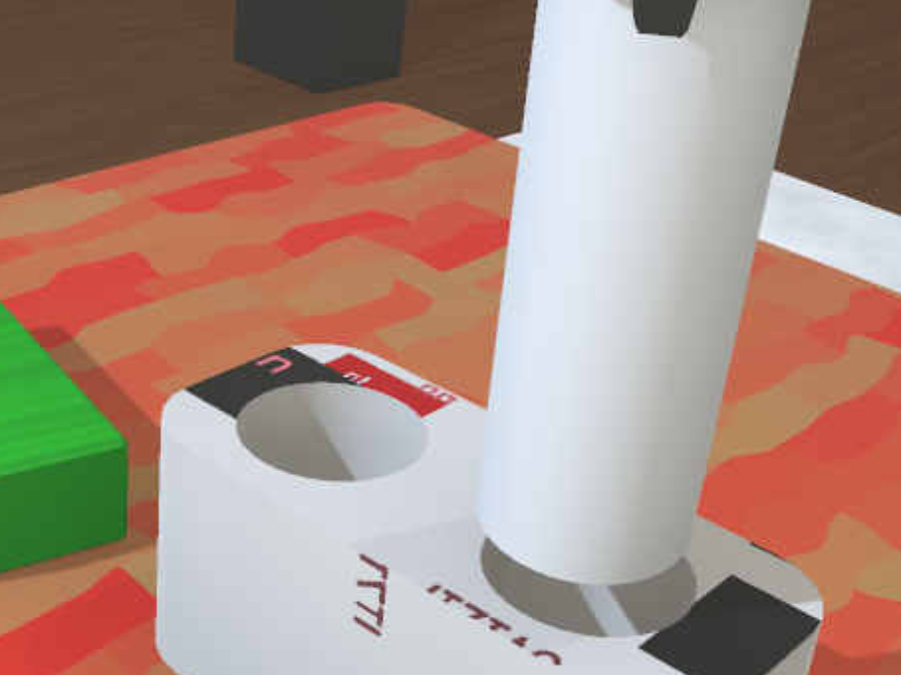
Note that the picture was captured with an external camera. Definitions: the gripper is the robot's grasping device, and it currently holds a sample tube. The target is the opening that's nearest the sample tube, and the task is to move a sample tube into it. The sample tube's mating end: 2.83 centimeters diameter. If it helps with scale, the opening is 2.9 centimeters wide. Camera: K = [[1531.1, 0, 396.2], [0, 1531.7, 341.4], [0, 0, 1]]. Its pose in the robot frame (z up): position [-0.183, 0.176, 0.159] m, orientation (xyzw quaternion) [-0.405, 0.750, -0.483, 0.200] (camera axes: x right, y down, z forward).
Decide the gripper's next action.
Tilt the sample tube's back end 6 deg away from the camera, pivoting on its bottom. Move the sample tube 2 mm right. Then slide it straight in.

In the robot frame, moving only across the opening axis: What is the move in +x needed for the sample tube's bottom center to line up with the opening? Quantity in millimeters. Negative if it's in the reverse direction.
-2

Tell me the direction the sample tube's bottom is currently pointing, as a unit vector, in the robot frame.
[0.06, -0.07, -1.00]

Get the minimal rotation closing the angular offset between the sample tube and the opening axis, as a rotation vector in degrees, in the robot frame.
[4, 4, 0]

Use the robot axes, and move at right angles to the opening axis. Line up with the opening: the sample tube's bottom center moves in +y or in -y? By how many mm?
1 mm -y

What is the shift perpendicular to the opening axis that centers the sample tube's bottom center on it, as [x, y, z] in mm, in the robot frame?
[-1.6, -1.2, 0.0]

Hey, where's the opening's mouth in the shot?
(588, 568)

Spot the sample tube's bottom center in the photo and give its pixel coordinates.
(582, 518)

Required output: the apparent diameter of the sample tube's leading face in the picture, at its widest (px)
195

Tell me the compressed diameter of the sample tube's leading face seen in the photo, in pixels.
119

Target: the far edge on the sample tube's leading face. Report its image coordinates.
(592, 462)

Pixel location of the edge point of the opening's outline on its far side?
(598, 511)

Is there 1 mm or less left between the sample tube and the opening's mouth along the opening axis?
No

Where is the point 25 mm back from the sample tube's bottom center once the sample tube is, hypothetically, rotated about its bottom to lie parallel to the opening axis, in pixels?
(611, 349)

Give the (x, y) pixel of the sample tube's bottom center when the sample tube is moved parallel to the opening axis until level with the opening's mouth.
(574, 565)
